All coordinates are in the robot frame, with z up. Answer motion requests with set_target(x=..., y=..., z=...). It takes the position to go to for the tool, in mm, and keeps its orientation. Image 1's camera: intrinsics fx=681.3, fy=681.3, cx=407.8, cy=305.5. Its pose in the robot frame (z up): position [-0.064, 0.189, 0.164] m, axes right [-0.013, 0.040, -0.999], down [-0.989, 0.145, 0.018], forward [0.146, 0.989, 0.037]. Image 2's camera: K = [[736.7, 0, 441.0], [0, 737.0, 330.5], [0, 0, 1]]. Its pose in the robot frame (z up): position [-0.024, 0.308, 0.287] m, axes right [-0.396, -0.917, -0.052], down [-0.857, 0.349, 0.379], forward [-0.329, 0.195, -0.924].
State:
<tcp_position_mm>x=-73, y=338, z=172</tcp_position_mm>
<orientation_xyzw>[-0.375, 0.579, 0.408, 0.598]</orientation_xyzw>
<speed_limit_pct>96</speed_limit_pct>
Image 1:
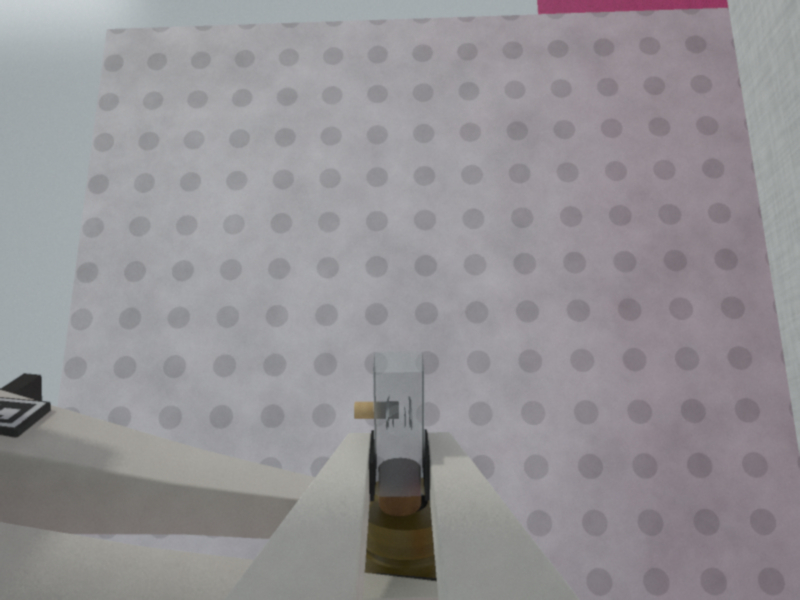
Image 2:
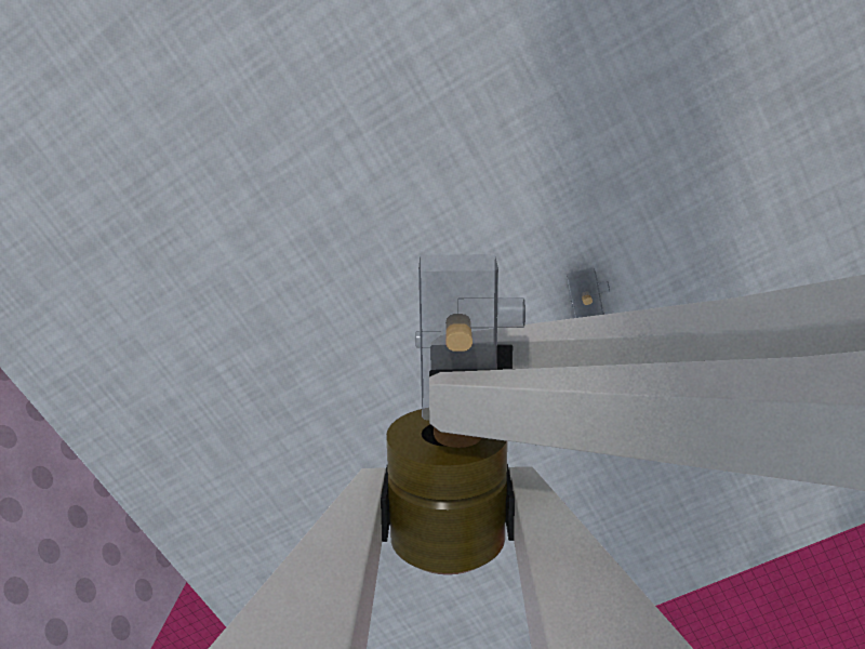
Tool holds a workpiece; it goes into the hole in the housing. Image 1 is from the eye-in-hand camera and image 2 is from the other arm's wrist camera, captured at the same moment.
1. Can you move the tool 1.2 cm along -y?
set_target(x=-73, y=326, z=172)
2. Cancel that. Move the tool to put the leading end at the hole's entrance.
set_target(x=-72, y=340, z=171)
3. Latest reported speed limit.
96%
